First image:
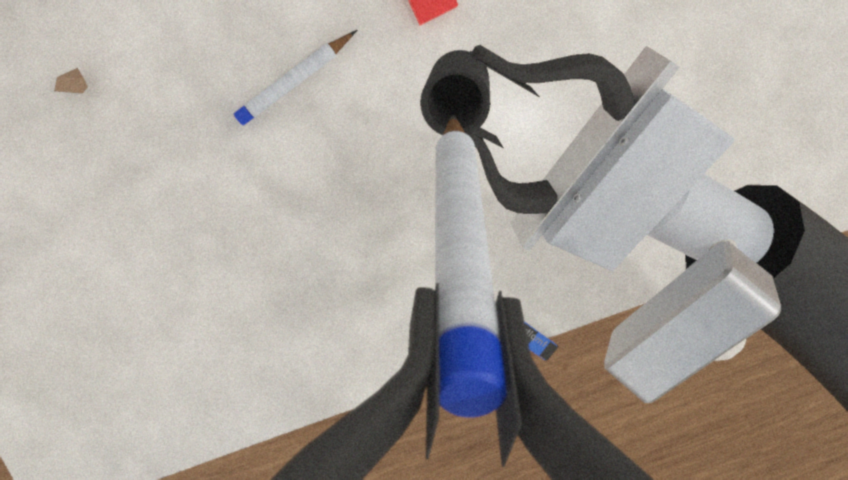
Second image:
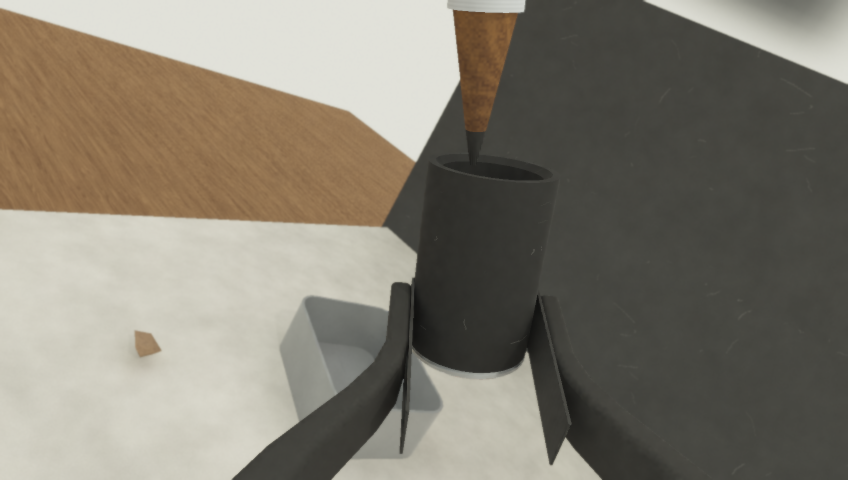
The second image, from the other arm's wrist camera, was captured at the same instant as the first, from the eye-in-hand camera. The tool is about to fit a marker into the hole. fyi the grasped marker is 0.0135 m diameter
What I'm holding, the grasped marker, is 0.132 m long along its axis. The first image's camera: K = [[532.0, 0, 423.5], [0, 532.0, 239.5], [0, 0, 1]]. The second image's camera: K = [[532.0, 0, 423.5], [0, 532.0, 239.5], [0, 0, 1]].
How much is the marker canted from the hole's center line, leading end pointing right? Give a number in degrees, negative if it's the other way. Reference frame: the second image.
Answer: 3
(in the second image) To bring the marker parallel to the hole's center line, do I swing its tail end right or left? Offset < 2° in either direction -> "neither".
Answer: right
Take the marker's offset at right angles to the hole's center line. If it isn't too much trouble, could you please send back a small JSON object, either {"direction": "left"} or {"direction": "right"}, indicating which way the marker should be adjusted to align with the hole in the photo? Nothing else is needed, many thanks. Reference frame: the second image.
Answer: {"direction": "right"}
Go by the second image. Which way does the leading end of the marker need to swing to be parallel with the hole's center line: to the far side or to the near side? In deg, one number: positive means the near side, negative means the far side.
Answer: 8
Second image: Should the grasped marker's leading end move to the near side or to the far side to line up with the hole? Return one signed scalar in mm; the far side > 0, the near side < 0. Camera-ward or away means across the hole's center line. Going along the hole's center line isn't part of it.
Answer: 3
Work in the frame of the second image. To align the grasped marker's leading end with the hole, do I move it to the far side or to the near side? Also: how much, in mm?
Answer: 3 mm to the far side
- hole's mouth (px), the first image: (455, 103)
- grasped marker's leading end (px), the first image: (453, 116)
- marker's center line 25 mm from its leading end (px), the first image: (454, 145)
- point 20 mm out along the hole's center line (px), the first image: (452, 117)
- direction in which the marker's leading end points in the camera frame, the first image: [0.02, -0.59, 0.81]
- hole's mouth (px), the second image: (493, 166)
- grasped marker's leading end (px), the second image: (473, 164)
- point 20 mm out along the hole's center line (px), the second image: (509, 63)
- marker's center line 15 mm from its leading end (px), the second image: (479, 88)
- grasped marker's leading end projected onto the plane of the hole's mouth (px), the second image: (472, 165)
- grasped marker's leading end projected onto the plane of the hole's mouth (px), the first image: (453, 116)
